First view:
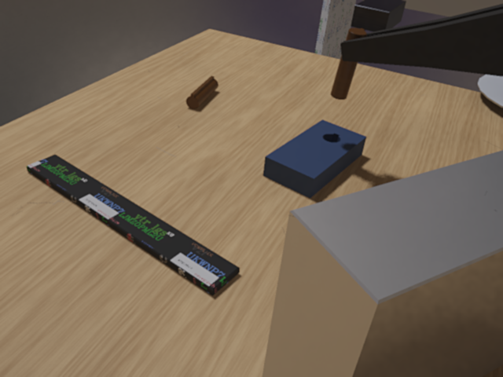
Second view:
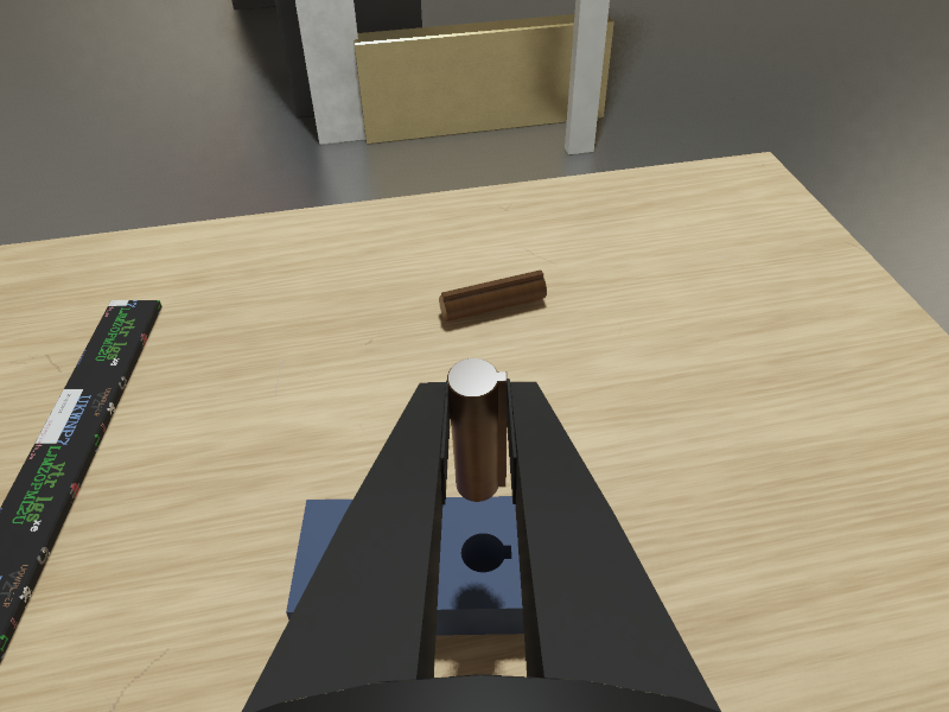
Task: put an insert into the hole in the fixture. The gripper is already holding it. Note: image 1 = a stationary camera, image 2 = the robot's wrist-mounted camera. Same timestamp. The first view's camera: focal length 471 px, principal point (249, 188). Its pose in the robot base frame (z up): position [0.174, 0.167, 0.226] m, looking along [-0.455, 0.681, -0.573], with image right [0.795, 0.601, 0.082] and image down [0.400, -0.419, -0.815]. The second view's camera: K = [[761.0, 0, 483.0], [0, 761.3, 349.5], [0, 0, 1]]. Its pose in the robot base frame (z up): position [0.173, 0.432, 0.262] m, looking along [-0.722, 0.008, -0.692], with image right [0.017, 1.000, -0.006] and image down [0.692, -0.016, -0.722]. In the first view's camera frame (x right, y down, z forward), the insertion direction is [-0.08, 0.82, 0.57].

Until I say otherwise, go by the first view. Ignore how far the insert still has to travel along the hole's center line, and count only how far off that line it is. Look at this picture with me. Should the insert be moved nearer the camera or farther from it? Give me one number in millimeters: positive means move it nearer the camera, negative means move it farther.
-0.9 mm

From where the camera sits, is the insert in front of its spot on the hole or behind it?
in front

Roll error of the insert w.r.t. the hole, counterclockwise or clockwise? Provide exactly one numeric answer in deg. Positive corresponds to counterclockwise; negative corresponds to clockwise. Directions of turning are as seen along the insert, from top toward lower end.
0

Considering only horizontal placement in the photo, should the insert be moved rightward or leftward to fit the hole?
It should be moved rightward.

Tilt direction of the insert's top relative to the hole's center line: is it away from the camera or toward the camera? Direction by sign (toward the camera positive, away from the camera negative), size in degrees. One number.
3

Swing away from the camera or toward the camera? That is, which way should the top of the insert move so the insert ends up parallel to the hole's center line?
Away

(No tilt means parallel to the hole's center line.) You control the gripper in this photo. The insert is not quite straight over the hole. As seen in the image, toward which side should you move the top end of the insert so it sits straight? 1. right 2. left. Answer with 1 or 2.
2

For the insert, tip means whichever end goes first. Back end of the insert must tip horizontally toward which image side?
Left
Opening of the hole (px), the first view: (331, 138)
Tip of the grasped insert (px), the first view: (338, 95)
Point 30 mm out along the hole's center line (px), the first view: (340, 97)
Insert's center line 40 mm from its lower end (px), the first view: (356, 35)
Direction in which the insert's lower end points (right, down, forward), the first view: [-0.15, 0.77, 0.62]
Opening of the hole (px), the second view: (483, 552)
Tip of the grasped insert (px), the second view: (477, 483)
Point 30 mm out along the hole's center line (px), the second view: (482, 488)
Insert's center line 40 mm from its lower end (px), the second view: (473, 384)
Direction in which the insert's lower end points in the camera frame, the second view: [0.02, 0.65, 0.76]
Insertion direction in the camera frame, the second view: [0.01, 0.72, 0.69]
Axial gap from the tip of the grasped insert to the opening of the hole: 31.1 mm
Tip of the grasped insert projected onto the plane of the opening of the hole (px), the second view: (478, 550)
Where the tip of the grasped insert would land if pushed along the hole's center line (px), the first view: (329, 138)

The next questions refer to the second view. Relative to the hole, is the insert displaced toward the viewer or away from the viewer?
Away from the viewer

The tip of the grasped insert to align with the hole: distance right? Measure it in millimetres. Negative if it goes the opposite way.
1.3

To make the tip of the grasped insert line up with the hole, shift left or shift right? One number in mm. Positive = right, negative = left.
1.3
